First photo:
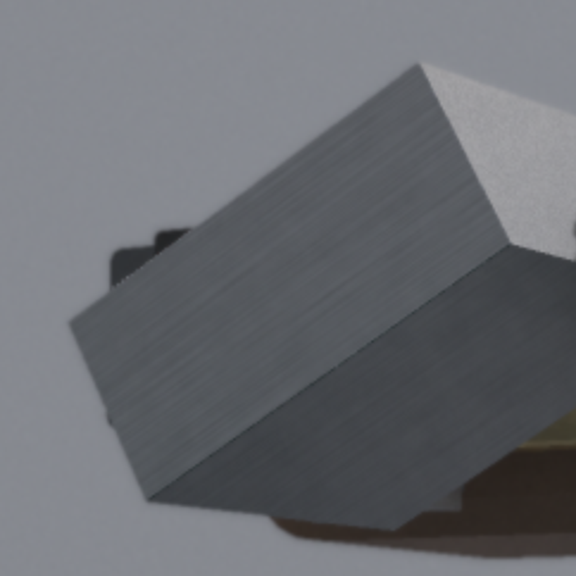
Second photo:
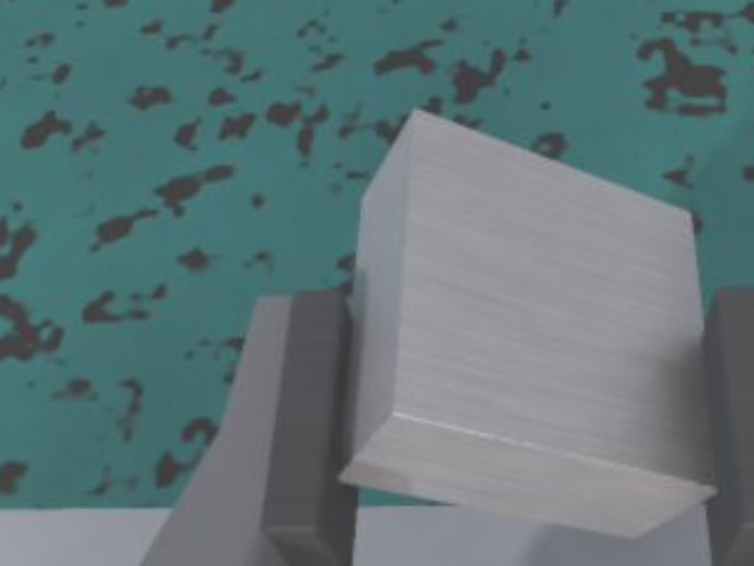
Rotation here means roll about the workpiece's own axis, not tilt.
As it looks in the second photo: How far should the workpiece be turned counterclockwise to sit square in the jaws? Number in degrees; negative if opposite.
29
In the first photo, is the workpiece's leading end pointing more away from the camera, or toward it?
toward
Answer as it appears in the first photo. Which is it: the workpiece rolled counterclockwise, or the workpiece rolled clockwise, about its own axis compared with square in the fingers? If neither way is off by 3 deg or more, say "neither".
counterclockwise
